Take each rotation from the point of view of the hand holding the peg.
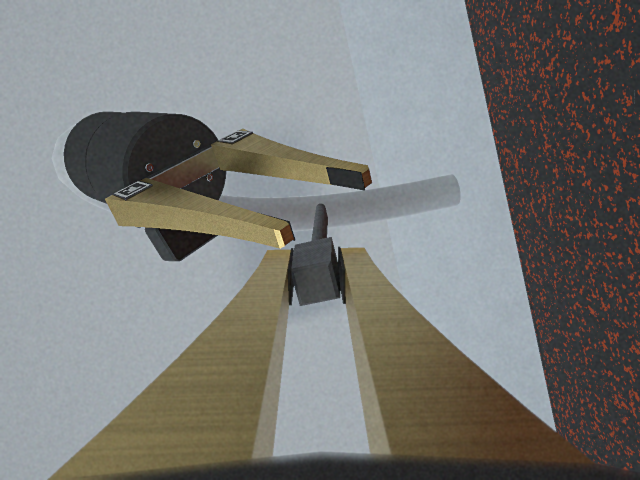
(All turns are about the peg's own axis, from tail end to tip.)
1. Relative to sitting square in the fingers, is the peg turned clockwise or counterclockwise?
counterclockwise
